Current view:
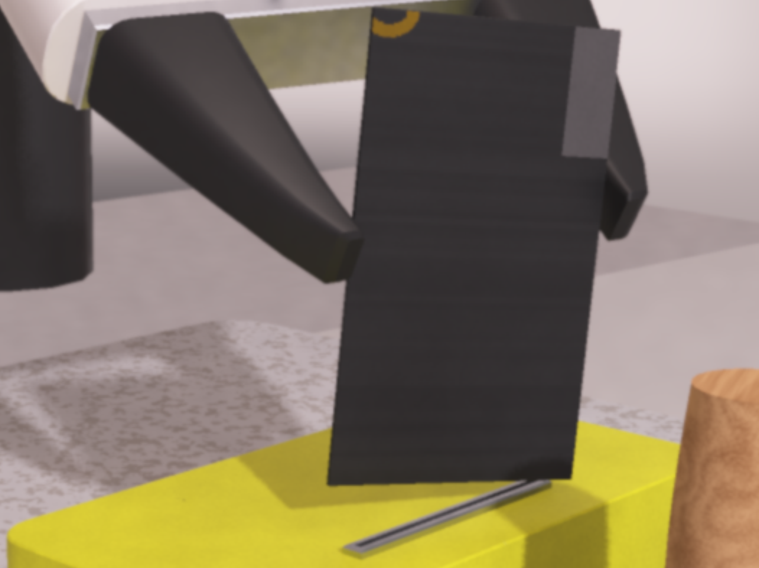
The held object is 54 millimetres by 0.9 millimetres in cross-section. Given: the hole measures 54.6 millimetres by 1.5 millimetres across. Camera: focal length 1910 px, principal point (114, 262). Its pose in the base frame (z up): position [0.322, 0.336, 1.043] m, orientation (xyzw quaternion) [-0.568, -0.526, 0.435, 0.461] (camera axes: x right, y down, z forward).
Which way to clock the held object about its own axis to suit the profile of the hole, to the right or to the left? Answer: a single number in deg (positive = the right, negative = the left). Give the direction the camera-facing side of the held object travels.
19
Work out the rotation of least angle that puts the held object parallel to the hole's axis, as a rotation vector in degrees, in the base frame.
[5, 4, 0]
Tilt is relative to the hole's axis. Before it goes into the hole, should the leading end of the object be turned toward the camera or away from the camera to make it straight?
away
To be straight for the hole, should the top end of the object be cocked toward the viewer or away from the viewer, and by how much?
Toward the viewer, 6°
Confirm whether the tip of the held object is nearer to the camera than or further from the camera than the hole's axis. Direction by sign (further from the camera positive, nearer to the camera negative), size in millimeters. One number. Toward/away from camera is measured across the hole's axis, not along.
0.2
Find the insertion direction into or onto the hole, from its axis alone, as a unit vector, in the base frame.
[0.00, 0.00, -1.00]
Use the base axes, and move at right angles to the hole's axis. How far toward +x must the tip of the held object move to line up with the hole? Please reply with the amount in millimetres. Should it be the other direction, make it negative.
0.2
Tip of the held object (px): (452, 482)
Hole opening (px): (452, 510)
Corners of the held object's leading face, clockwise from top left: (332, 485), (563, 479), (566, 480), (335, 486)
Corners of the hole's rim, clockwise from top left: (357, 543), (531, 479), (538, 480), (363, 545)
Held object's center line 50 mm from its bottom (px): (480, 216)
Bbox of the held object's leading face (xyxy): [332, 479, 566, 486]
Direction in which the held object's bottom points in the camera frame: [-0.08, 0.99, 0.12]
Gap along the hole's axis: 5.4 mm
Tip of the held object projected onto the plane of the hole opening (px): (452, 510)
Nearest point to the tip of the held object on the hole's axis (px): (452, 483)
